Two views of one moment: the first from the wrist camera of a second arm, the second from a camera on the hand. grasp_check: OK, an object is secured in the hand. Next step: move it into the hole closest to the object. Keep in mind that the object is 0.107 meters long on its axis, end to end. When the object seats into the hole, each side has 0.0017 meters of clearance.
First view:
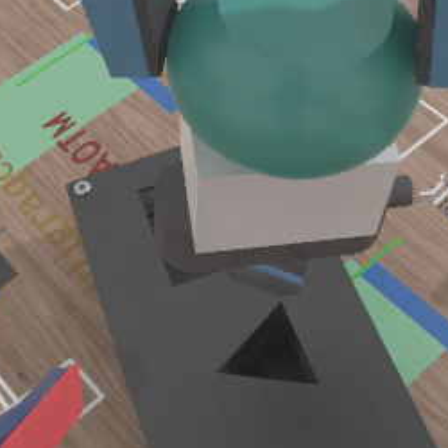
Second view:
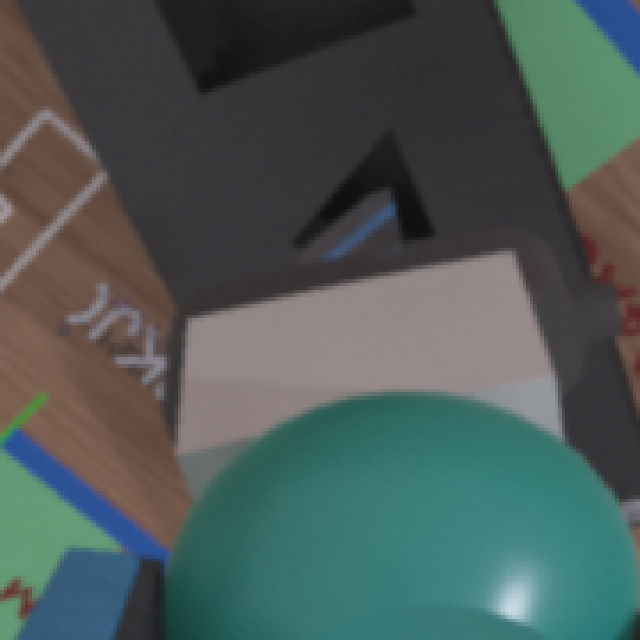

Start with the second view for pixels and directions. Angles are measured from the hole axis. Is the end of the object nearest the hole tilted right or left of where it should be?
left
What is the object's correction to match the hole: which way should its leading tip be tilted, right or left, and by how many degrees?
Right, 9.6 degrees
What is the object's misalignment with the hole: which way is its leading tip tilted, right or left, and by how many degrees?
Left, 9.6 degrees
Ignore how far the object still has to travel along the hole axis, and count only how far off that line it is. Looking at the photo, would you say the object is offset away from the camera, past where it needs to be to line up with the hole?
No
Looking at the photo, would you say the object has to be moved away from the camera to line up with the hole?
Yes
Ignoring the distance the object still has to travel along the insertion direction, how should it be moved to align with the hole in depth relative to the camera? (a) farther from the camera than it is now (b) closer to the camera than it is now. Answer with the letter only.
a
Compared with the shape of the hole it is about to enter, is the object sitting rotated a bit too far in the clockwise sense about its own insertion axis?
Yes
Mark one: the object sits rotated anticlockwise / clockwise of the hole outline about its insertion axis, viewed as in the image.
clockwise
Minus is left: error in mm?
-3.0 mm
